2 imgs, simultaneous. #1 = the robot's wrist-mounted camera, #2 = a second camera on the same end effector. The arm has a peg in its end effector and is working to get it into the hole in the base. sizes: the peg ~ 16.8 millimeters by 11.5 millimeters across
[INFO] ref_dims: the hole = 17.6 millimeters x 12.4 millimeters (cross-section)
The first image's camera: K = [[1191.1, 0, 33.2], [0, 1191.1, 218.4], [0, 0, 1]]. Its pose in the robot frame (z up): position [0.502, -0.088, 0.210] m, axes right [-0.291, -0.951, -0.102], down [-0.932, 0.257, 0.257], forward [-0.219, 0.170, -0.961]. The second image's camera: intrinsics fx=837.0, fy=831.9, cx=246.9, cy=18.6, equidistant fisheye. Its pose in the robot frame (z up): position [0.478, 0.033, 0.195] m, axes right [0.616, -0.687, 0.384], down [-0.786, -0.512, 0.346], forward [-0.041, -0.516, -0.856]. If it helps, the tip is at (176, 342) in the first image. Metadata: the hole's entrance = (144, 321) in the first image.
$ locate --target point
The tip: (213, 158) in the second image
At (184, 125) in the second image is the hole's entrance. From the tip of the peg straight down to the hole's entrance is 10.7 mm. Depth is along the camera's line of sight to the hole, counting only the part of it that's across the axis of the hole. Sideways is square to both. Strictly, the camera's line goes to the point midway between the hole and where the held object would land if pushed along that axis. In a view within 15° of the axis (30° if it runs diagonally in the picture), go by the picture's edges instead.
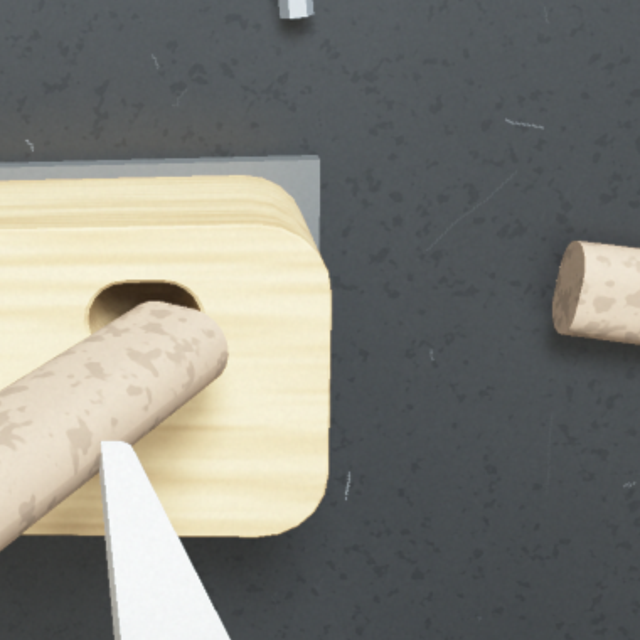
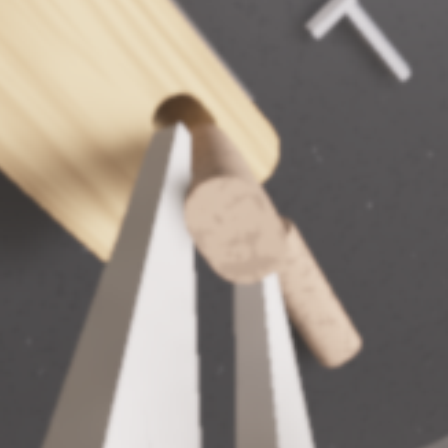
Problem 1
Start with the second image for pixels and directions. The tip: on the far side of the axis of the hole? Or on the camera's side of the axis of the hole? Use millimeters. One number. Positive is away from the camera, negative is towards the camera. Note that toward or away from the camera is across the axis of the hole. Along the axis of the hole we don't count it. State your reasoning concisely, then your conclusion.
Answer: The second image: tip at (213, 158), hole at (184, 125)
The first image: tip at (176, 342), hole at (144, 321)
Let g be the gap along the axis, d the offset away from the second image's camera, and s the offset to the right in the second image
s ≈ 1.0 mm
In the second image it looks 9.8 mm out along the axis: 0.56 g + 0.83 d = 9.8
In the first image it looks 4.7 mm across the axis (right is positive): 1.0 d + 0.03 s = 4.7
Solving: g = 10.6 mm, d = 4.7 mm
So: 4.7
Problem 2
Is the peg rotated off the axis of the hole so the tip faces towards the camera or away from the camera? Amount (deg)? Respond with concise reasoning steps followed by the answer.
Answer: Tip at (213, 158)
50 mm back along its center line: (227, 203)
If it were straight, that would be at (314, 293)
The difference has a component of 98.8 px towards the camera
At about 4.17 px/mm, that's 98.8 / 4.17 = 23.7 mm
Its rear end leans asin(23.7 / 50) = 28° that way, so its tip points away from the camera
So: away, 28 deg
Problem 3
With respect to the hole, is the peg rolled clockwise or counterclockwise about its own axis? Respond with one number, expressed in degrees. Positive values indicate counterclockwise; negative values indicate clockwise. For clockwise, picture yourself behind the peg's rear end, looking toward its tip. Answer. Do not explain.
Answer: -3
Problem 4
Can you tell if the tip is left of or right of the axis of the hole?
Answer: right
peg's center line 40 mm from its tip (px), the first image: (19, 452)
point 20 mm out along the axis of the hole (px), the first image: (142, 370)
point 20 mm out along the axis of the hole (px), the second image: (215, 168)
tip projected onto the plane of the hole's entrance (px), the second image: (197, 136)
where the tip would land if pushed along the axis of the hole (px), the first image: (175, 317)
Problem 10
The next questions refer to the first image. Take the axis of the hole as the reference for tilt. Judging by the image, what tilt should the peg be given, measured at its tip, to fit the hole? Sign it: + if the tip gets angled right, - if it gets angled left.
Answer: -28°
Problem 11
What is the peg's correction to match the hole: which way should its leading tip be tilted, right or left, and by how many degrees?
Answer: Left, 28 degrees
